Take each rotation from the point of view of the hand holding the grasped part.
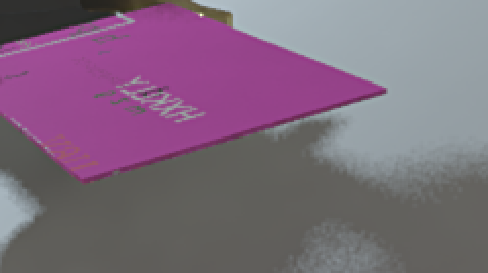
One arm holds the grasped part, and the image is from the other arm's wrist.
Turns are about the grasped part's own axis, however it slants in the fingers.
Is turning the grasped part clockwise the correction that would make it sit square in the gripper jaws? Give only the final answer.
no
